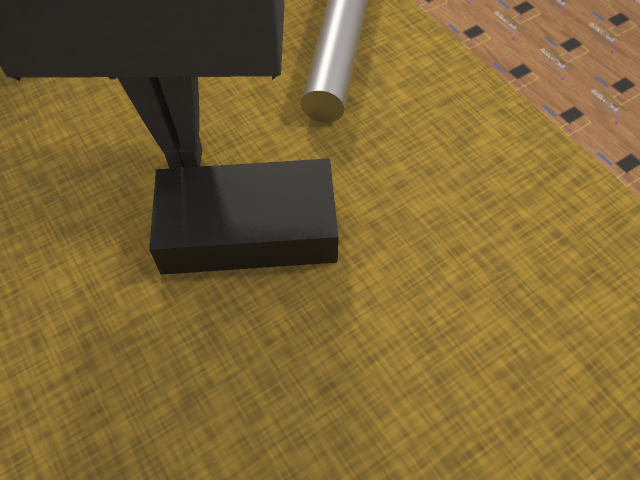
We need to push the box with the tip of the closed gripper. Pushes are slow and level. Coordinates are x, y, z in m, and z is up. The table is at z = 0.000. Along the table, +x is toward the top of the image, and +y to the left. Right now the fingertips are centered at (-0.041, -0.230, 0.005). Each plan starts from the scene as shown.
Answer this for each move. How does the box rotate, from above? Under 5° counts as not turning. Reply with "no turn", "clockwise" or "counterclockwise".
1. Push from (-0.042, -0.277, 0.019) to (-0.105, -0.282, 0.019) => clockwise
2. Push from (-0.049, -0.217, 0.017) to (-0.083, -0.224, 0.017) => counterclockwise
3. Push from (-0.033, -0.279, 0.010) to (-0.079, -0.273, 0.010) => no turn
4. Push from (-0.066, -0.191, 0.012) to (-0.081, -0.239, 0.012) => no turn
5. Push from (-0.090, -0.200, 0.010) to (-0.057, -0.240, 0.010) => clockwise
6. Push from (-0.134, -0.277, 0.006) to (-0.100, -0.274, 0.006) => no turn
